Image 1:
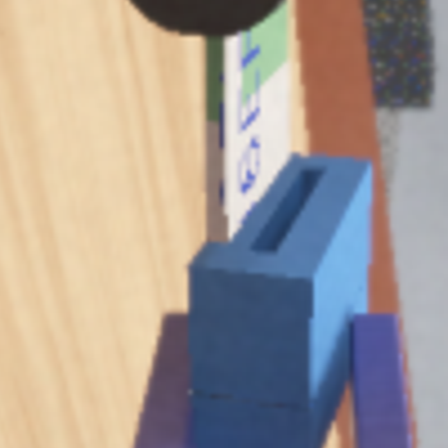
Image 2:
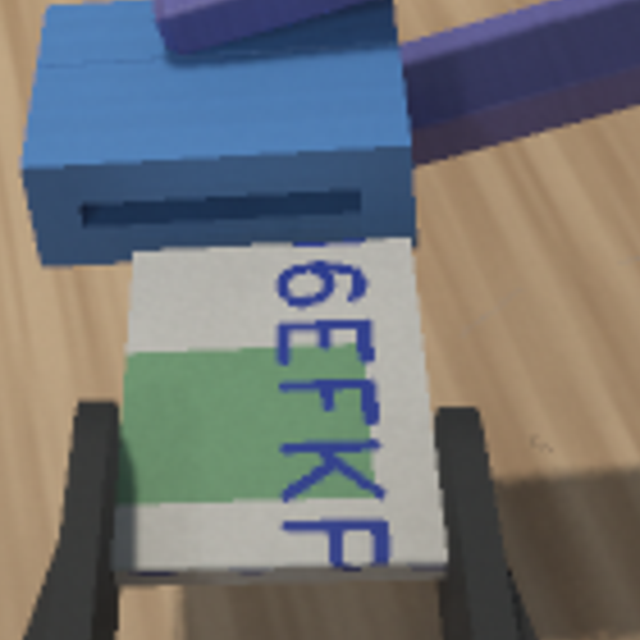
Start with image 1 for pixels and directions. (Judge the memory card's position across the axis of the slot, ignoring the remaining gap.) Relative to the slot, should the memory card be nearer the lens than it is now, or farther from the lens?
Farther
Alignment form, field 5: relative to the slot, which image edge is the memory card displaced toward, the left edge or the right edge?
Left edge
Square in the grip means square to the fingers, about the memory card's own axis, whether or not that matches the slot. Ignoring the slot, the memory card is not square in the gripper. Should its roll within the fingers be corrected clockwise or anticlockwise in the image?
Clockwise
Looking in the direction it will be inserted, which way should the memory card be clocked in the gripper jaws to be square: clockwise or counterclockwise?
Clockwise
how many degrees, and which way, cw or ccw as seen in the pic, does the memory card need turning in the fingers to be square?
4.7° cw
